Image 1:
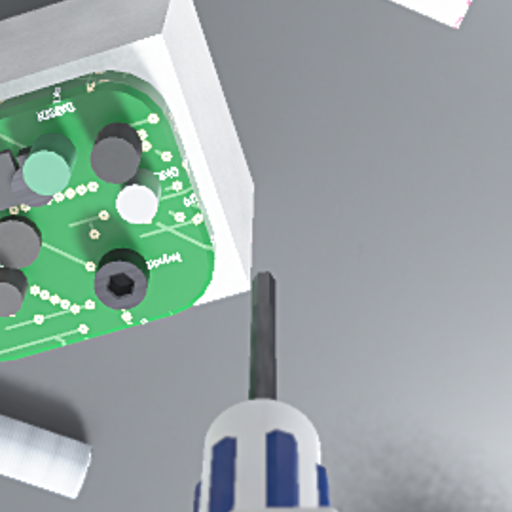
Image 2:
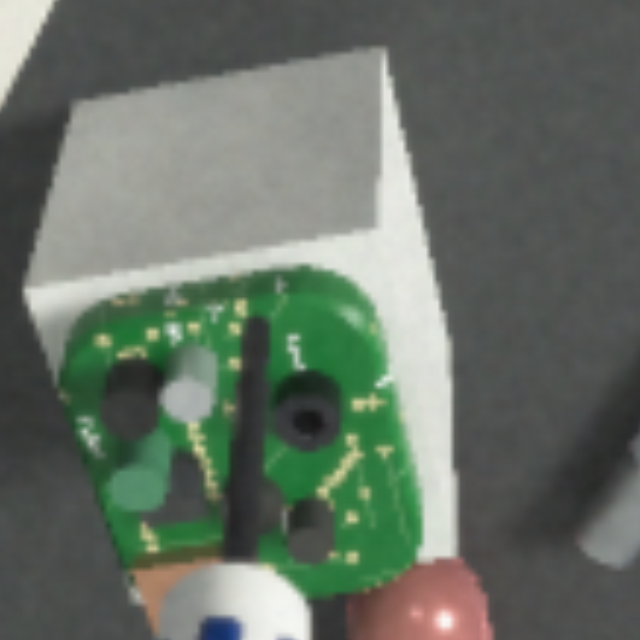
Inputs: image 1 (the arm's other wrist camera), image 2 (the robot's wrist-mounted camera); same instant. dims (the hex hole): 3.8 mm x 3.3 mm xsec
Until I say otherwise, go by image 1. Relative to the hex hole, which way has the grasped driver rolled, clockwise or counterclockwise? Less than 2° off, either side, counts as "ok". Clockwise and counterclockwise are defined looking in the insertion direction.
Clockwise
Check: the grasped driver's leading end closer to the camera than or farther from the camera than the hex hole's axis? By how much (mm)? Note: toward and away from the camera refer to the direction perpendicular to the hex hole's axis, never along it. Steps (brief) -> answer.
Image 1: tip at [263, 280], hex hole at [120, 285]
Image 2: tip at [257, 325], hex hole at [306, 423]
Let g be the gap along the axis, d the offset away from image 1's camera, and s the offset to the right in image 1
s ≈ 19.4 mm
In image 1 it looks -5.0 mm out along the axis: 0.42 g + 0.9 d - 0.1 s = -5.0
In image 2 it looks -9.4 mm out along the axis: 0.6 g + 0.14 d - 0.79 s = -9.4
Solving: g = 12.0 mm, d = -9.0 mm
Answer: Closer, 9.0 mm
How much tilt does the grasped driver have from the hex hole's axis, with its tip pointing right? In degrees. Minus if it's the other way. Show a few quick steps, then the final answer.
Tip at [263, 280]
50 mm back along its center line: [261, 483]
If it were straight, that would be at [260, 478]
The difference has a component of 2.2 px right
At about 9.72 px/mm, that's 2.2 / 9.72 = 0.2 mm
Its rear end leans asin(0.2 / 50) = 0° that way
Answer: 0
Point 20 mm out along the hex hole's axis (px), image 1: [106, 349]
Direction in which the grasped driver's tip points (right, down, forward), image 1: [0.01, -0.47, 0.88]
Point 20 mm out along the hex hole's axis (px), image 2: [299, 542]
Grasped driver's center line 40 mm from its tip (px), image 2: [236, 594]
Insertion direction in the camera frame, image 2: [0.03, -0.58, 0.81]
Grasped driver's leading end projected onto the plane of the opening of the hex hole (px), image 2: [263, 260]
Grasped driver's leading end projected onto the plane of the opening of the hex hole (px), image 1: [264, 245]
